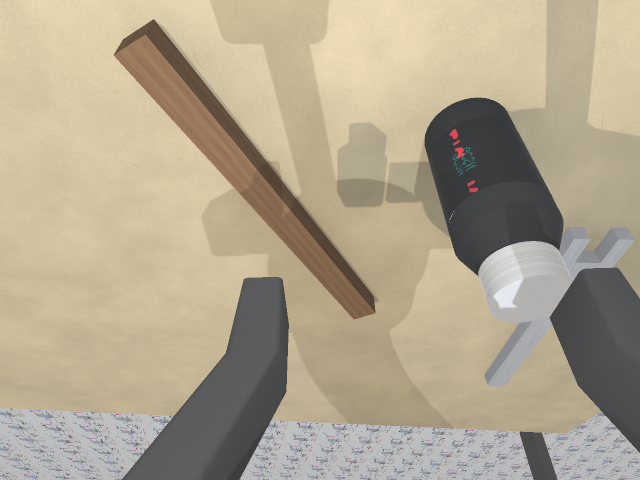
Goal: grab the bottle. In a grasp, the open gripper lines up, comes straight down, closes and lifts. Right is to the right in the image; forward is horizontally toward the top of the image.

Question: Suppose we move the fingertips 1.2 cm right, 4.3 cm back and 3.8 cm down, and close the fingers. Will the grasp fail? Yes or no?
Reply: Yes

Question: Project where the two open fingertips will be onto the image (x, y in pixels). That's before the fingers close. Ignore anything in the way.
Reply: (327, 284) and (514, 279)

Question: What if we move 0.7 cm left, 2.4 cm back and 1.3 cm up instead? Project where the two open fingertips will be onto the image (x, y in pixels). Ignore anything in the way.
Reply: (265, 389) and (522, 382)

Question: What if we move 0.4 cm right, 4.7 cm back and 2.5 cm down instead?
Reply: (306, 319) and (500, 313)

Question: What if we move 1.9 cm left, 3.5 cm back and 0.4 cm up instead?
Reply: (230, 378) and (463, 372)

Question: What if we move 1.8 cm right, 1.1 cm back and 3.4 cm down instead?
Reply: (344, 235) and (564, 229)
